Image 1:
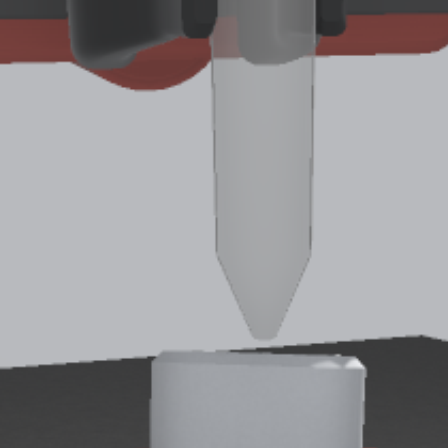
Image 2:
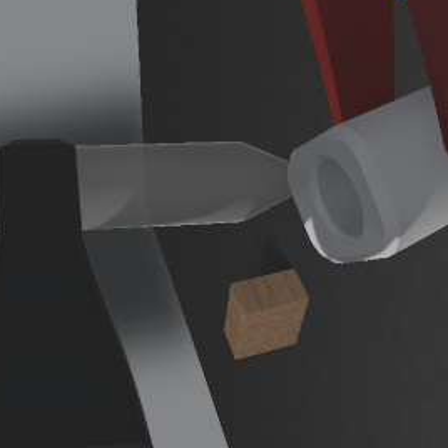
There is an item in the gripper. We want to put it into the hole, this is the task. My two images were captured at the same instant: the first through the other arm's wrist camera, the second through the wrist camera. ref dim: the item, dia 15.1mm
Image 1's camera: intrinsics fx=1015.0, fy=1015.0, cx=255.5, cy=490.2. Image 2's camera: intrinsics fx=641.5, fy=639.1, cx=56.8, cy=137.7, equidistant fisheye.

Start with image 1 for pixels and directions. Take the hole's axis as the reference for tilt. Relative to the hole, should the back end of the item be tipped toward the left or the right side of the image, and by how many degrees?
Toward the right side, 2 degrees

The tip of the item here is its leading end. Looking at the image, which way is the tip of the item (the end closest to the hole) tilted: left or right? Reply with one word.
right

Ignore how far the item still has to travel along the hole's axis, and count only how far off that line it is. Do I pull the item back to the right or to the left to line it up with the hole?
left

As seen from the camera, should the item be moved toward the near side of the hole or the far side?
far

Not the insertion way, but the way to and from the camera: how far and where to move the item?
6 mm farther from the camera

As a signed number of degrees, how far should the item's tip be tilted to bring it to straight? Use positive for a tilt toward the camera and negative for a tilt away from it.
+18°

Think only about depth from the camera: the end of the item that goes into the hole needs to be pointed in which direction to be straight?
Toward the camera
